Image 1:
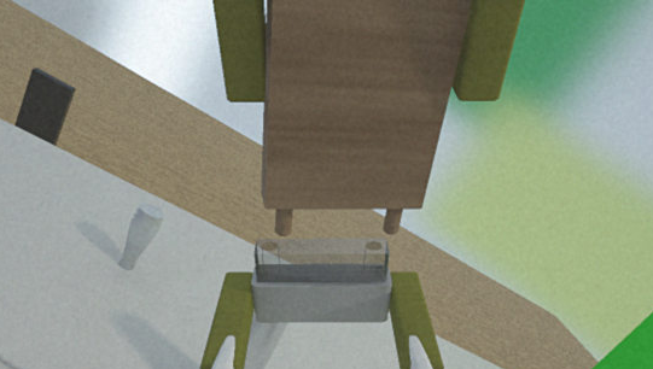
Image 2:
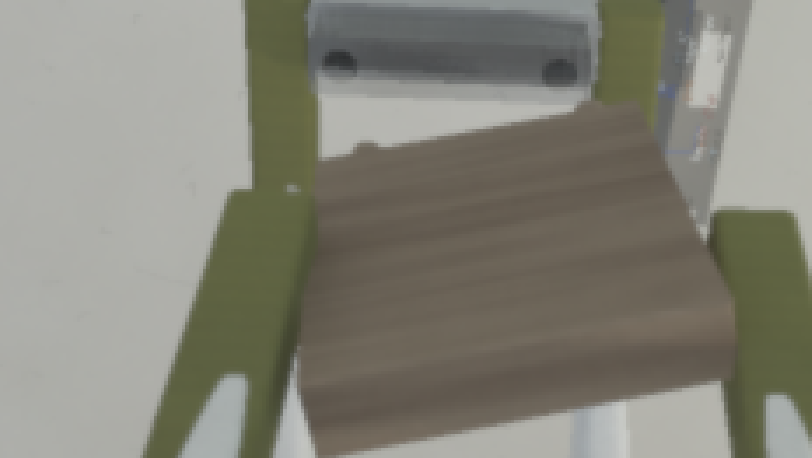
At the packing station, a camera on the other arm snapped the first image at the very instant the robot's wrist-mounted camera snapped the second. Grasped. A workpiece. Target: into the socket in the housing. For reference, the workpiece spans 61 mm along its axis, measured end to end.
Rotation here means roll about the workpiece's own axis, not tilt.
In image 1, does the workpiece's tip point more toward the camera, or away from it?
away

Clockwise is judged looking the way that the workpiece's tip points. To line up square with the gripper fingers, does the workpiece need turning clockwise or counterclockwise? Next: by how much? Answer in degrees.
clockwise, 12 deg

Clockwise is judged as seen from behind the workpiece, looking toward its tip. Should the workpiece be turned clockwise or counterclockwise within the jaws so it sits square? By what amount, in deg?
clockwise, 12 deg
